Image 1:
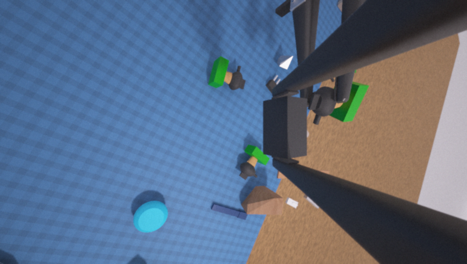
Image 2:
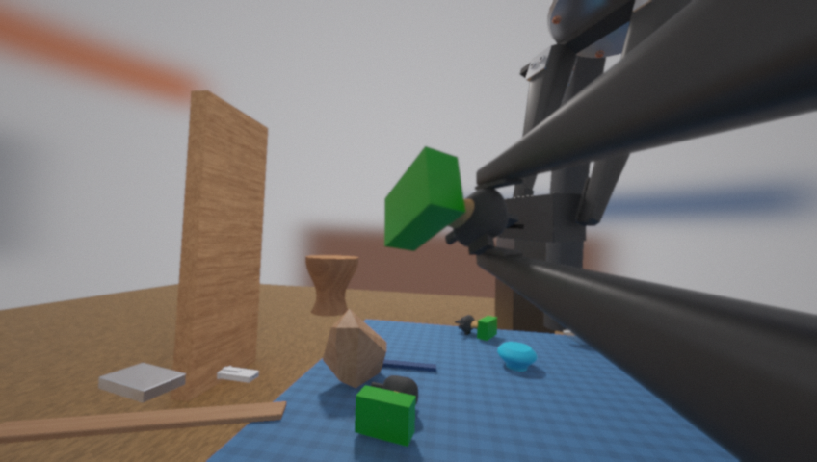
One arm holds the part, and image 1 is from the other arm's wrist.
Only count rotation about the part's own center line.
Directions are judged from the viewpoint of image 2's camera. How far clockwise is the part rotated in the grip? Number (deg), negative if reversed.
-26

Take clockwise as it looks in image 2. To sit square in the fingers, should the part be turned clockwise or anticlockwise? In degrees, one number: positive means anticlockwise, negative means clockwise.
-26
